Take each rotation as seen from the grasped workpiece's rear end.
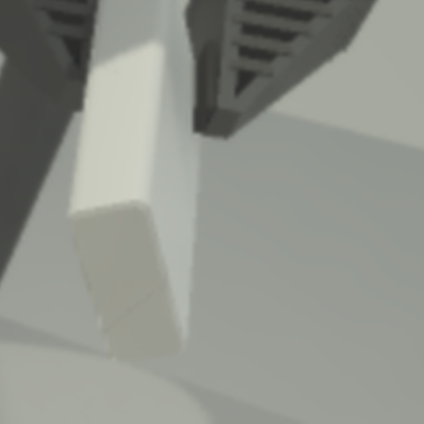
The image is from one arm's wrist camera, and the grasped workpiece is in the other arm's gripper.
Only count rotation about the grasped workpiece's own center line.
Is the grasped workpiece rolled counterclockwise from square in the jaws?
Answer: No

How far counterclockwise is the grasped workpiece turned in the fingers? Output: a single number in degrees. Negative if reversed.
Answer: -31
